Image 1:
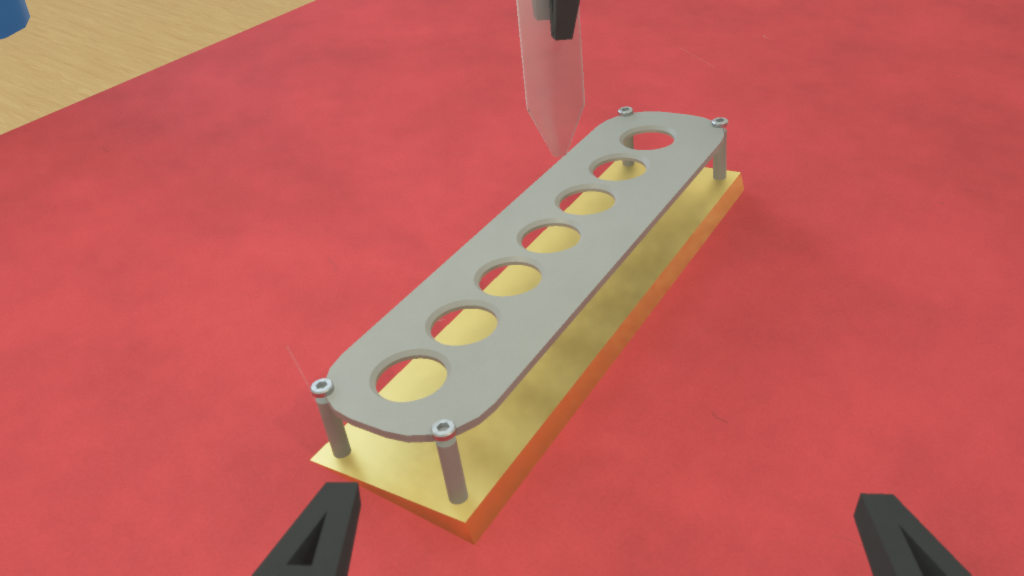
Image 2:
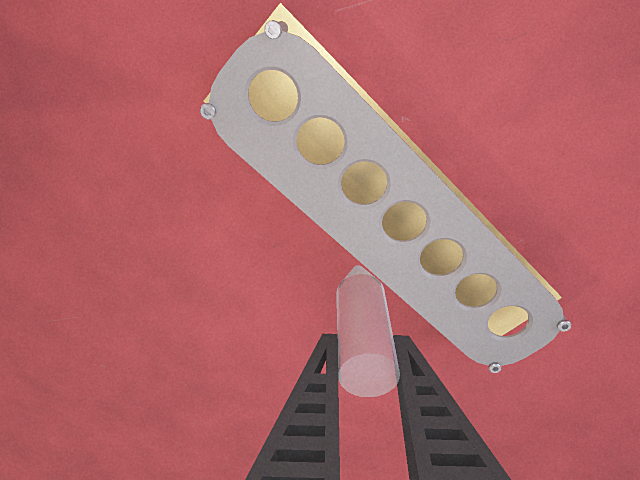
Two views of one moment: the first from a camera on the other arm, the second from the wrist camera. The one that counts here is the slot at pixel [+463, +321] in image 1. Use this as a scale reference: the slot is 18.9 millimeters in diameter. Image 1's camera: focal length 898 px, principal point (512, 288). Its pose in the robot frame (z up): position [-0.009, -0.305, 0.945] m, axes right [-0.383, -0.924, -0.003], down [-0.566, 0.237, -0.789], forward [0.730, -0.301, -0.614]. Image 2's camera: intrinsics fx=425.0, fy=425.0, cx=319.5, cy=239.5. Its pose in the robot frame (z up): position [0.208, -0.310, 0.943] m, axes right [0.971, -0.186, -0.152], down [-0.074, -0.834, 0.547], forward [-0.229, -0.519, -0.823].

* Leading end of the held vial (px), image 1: (559, 154)
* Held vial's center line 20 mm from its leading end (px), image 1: (554, 83)
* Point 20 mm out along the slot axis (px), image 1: (451, 260)
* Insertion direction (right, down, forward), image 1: [0.12, 0.83, 0.55]
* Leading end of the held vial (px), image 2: (357, 270)
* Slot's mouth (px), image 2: (320, 142)
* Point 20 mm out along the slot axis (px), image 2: (316, 157)
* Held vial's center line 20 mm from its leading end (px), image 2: (361, 305)
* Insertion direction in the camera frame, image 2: [0.06, -0.46, 0.88]
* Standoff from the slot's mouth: 36.7 mm
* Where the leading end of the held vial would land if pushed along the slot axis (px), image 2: (356, 224)
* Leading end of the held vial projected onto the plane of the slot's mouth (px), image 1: (571, 266)
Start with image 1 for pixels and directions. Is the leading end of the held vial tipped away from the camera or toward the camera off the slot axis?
Toward
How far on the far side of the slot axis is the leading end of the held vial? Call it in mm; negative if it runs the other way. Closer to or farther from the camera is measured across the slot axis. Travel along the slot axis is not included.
20.1
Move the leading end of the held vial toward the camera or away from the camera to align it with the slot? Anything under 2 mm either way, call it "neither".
Toward
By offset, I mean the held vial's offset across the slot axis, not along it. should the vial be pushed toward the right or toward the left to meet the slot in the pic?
toward the left
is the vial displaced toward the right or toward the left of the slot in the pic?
toward the right
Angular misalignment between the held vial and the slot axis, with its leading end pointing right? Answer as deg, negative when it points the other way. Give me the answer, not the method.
-1
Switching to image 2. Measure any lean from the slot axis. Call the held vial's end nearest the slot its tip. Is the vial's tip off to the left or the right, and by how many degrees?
The left, 2°
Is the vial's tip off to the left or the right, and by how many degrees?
The left, 2°
